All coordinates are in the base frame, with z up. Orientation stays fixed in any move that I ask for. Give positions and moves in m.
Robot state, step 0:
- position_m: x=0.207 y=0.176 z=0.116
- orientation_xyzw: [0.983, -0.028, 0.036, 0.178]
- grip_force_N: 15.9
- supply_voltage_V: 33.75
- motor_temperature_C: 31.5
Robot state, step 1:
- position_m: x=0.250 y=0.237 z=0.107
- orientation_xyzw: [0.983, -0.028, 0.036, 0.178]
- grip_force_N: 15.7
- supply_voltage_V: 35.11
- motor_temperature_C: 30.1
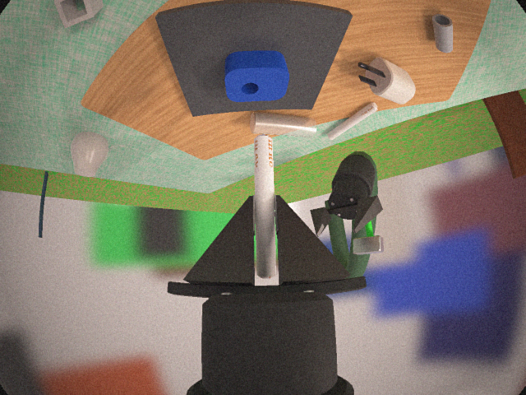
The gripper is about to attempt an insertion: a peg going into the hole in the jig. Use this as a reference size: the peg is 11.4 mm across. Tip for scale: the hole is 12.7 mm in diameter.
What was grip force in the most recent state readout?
15.7 N

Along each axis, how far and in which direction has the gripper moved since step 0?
x=0.043 y=0.061 z=-0.009

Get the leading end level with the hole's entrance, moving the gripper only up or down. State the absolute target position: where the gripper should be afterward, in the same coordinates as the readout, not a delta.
x=0.250 y=0.237 z=0.064

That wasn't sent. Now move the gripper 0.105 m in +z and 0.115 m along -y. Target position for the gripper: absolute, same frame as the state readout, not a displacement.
x=0.250 y=0.122 z=0.212
